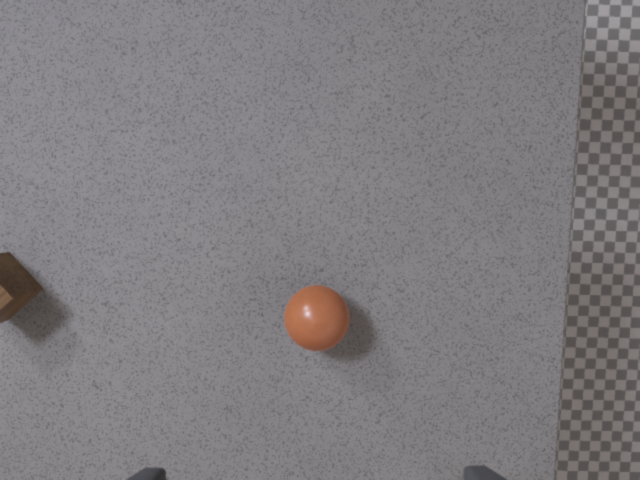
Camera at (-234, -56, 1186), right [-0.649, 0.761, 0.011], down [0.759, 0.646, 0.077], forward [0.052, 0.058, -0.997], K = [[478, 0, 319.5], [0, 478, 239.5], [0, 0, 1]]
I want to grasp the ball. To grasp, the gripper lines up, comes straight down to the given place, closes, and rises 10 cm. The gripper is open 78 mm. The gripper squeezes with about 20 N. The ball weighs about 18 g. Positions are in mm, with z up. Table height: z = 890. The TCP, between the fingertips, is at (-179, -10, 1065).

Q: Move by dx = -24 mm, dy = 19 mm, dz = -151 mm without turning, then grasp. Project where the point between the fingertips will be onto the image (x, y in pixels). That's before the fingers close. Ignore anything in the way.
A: (367, 315)

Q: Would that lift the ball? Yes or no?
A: No

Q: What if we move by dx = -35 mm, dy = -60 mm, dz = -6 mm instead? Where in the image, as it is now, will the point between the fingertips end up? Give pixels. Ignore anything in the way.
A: (229, 224)

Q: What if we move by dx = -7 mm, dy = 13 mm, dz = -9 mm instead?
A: (366, 466)

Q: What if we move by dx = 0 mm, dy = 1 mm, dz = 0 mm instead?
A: (317, 478)

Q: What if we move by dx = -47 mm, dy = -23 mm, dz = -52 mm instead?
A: (350, 259)

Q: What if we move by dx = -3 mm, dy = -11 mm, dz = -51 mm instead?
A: (297, 370)

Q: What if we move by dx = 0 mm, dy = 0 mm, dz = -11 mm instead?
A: (315, 453)

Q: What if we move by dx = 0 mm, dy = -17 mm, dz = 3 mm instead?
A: (264, 442)
